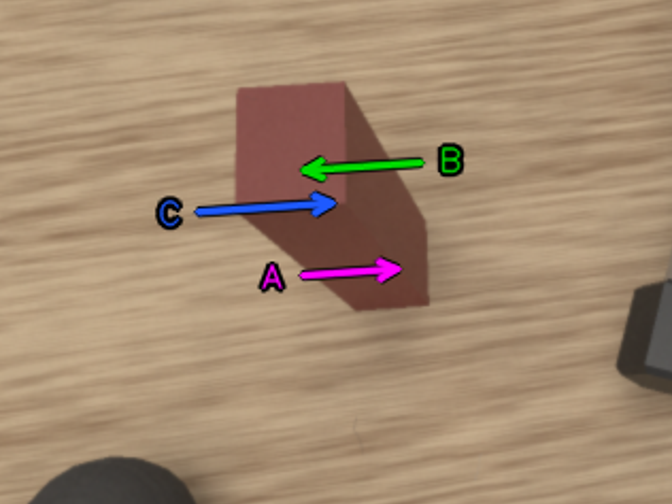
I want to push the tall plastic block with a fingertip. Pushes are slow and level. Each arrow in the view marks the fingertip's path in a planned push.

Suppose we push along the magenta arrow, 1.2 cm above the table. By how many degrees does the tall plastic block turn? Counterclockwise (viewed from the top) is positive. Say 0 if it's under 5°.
55
